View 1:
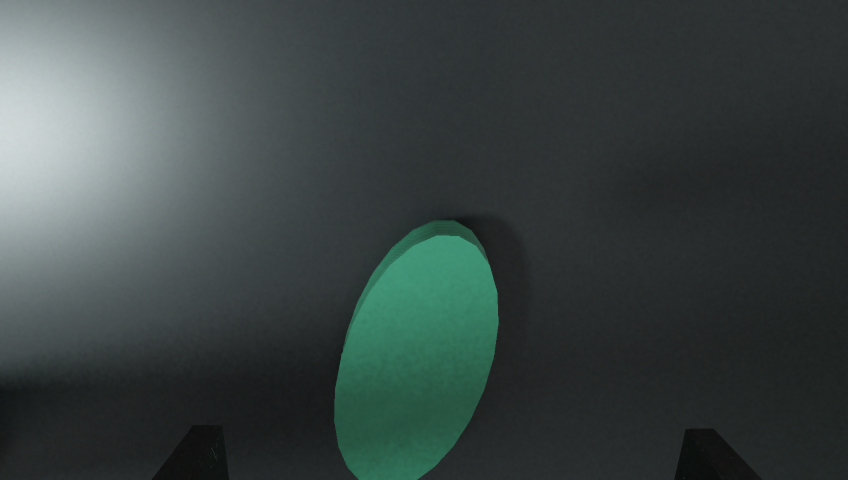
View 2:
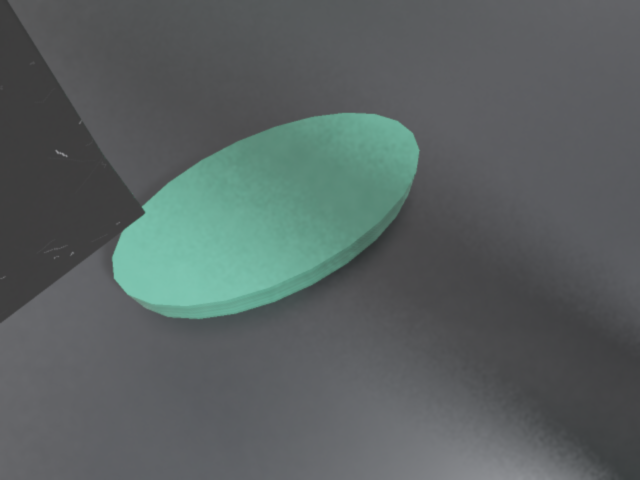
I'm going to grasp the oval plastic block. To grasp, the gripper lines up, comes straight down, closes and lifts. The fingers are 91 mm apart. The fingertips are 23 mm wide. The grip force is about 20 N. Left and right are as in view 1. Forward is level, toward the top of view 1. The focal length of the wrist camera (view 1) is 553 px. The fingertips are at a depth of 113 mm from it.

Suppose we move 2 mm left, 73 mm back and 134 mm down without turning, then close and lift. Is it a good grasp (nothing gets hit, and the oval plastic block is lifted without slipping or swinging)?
Yes

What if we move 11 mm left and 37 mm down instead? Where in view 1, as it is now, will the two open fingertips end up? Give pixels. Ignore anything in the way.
(230, 368) and (573, 372)

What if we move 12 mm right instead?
(290, 470) and (734, 472)

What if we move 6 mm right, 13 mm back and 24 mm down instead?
(287, 443) and (647, 445)

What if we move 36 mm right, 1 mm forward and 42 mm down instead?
(409, 352) and (737, 355)
